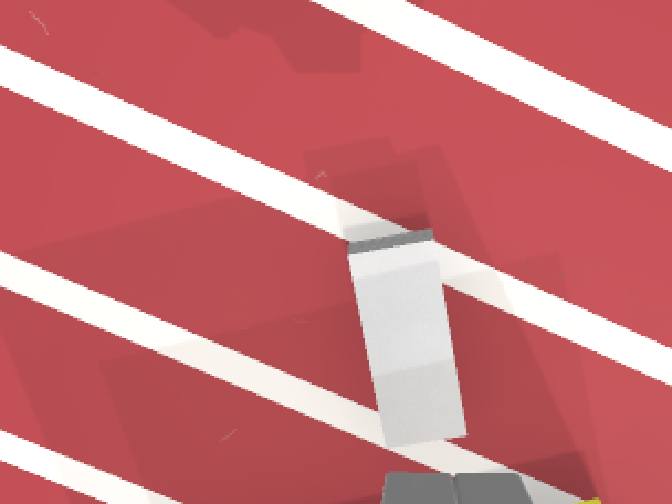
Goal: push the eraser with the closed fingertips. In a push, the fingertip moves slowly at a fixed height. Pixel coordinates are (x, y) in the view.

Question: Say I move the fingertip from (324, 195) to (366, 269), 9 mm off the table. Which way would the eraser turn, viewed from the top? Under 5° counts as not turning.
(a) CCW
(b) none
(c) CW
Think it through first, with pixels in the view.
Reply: In the view, it goes mostly down.
The center of mass is at (408, 340).
The push's line passes through the center of mass.
Pushing down, through the center of mass, slides it with almost no turn.
Answer: b
